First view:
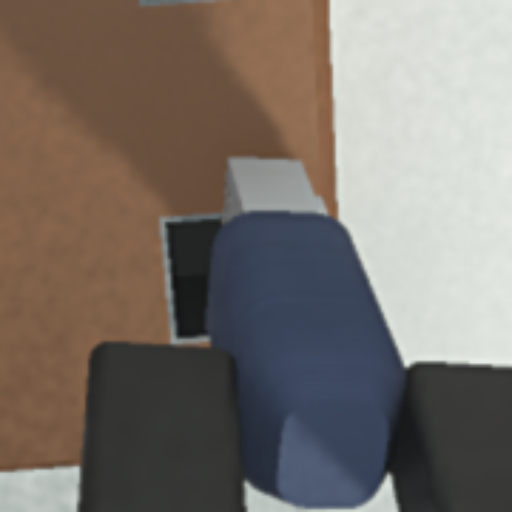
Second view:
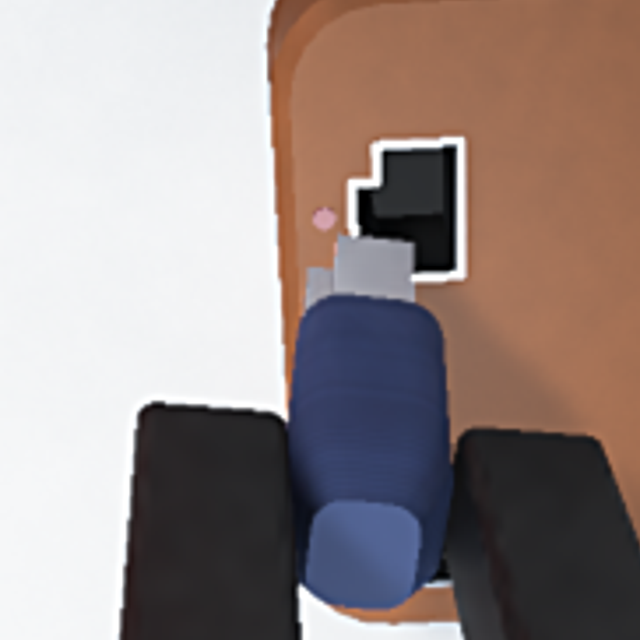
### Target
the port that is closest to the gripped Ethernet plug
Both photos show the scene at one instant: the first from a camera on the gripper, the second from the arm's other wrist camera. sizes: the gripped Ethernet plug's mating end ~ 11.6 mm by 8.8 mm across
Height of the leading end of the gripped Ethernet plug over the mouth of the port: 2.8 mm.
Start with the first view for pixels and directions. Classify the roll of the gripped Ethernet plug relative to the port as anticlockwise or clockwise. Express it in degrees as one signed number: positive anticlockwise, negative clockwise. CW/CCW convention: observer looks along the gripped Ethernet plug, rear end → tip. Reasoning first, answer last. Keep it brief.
Across its tip, its midline runs from (210, 216) to (305, 220)
Matched to the port, that would run from (210, 223) to (306, 213)
So it's rolled about 9° clockwise
Answer: -9
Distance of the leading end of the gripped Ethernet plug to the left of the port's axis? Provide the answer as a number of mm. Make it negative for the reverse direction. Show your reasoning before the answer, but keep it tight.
Tip at (258, 218), port at (207, 278)
Gap along the axis ≈ 2.8 mm
Pushed straight in, it lands at (257, 207)
Its miss has a component of 54.7 px to the right
Scale that way ≈ 10.7 px/mm
Offset = 54.7 / 10.7 = 5.1 mm
Answer: -5.1
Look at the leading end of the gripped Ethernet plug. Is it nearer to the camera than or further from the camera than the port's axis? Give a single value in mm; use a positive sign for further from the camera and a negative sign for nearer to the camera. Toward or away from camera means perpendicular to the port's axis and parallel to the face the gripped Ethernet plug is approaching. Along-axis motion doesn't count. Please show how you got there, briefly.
The first view: tip at (258, 218), port at (207, 278)
The second view: tip at (366, 298), port at (419, 211)
Let g be the gap along the axis, d the offset away from the first view's camera, and s the offset to the right in the first view
s ≈ 5.1 mm
In the first view it looks -5.2 mm out along the axis: 0.4 g + 0.92 d - 0.03 s = -5.2
In the second view it looks 6.1 mm out along the axis: 0.37 g - 0.91 d - 0.2 s = 6.1
Solving: g = 2.8 mm, d = -6.7 mm
Answer: -6.7
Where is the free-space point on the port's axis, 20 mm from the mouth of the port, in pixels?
(212, 373)
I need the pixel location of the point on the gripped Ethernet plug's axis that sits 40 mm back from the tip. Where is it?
(322, 423)
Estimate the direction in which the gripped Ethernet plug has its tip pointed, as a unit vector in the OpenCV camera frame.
[-0.10, -0.50, 0.86]
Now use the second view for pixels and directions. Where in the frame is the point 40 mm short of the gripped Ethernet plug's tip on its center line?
(363, 520)
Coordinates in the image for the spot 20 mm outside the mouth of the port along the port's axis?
(443, 301)
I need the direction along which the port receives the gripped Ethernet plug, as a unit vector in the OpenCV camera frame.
[-0.03, -0.52, 0.86]
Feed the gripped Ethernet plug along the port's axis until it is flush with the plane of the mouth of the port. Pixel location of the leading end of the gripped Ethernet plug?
(364, 286)
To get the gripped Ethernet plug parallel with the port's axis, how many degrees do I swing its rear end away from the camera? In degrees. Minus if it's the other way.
1
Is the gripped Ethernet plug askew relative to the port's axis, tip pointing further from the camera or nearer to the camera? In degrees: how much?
further, 1°
